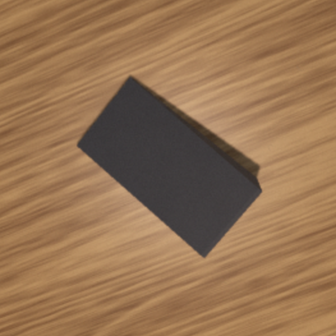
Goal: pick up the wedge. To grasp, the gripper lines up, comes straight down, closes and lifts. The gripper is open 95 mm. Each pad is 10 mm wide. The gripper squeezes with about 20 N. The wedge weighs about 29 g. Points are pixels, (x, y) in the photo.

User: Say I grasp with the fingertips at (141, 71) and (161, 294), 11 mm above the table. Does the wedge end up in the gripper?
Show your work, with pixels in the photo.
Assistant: Way in: clear.
The fingers overlap it by 6 mm from their tips.
They meet a corner or a slope.
That's too steep for friction to hold.
Answer: No.
